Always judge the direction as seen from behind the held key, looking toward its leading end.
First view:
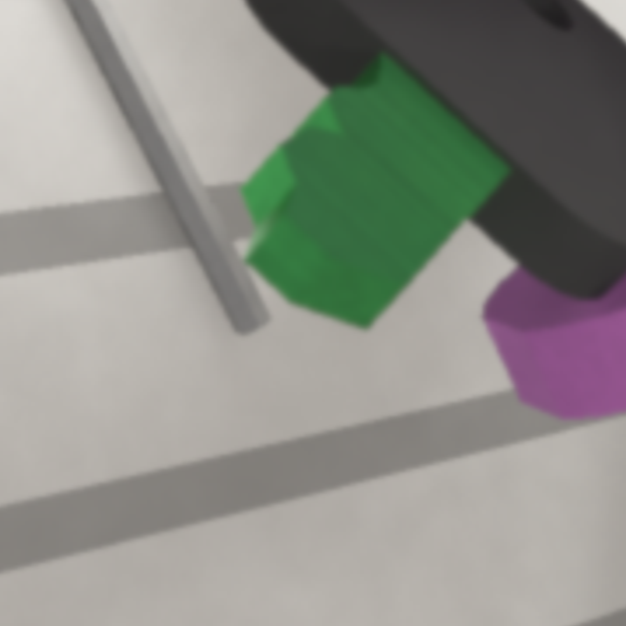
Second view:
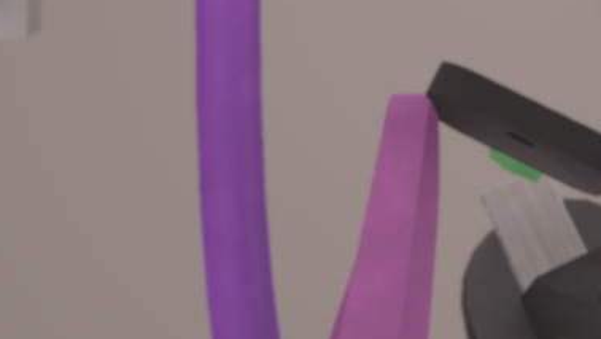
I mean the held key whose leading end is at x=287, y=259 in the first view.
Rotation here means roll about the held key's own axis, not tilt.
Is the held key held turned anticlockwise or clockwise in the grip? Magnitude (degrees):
26° clockwise
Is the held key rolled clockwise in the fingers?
yes
